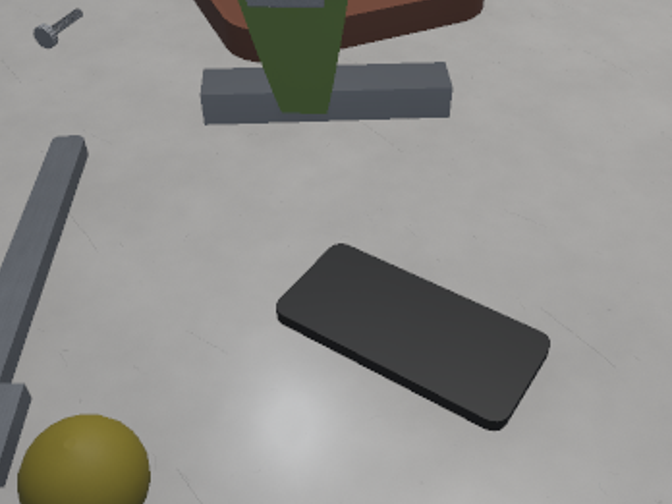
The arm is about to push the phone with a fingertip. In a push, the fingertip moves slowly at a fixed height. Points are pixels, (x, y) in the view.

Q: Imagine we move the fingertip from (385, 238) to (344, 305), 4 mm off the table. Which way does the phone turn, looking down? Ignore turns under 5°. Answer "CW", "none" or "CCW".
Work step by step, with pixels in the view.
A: In the view, it goes mostly down.
The center of mass is at (409, 327).
The push's line passes left of the center of mass.
Pushing down, left of the center of mass, turns it counterclockwise.
Answer: CCW
